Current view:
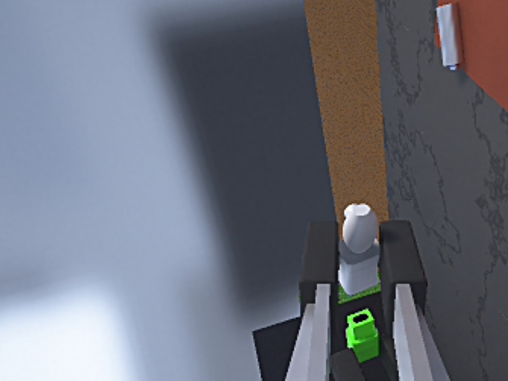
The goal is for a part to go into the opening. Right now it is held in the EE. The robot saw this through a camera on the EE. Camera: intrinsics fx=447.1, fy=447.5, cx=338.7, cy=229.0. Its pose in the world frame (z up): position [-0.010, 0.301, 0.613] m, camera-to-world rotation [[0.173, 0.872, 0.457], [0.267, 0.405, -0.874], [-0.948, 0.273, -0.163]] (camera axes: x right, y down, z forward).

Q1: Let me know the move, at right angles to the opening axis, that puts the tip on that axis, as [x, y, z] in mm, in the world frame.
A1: [-0.6, -2.4, -0.6]
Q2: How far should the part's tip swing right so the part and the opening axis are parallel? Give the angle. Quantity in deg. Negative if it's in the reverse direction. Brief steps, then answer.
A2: Tip at (357, 289)
30 mm back along its center line: (359, 244)
If it were straight, that would be at (351, 230)
The difference has a component of 7.0 px right
At about 3.03 px/mm, that's 7.0 / 3.03 = 2.3 mm
Its rear end leans asin(2.3 / 30) = 4° that way, so its tip points left
Answer: 4
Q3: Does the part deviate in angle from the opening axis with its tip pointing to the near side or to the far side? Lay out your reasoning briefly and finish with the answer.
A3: If it were straight, the part would be seen about 41° from end-on
It's seen about 29° from end-on
Its rear end leans 41 - 29 = 12° to the near side, so its tip points to the far side
Answer: Far side
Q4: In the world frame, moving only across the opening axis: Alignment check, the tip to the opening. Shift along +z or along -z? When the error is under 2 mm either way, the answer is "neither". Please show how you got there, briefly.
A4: Move right ≈ -0.1 mm, along [0.07, 0.24, -0.97]
Move to the far side ≈ 2.5 mm, along [-0.23, -0.94, -0.25]
z: -0.1 × -0.97 + 2.5 × -0.25 = -0.5 mm
Answer: neither
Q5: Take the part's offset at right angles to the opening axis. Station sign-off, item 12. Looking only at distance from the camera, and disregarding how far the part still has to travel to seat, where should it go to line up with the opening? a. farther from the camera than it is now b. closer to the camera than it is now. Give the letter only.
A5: a
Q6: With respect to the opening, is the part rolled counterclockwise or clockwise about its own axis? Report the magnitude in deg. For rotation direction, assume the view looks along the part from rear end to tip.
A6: Can't tell exactly from this view: somewhere between 13° clockwise and 18° counterclockwise. I'd look again from closer, or from another side.
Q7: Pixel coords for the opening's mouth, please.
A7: (360, 318)
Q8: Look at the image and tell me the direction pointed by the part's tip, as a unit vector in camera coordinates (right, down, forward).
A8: [0.01, 0.59, 0.80]
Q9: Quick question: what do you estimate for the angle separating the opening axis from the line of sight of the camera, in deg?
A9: 38°
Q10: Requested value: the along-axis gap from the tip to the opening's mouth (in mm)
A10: 20.9 mm
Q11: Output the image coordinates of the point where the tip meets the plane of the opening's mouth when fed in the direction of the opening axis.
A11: (361, 323)
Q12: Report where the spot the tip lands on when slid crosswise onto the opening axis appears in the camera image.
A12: (356, 284)
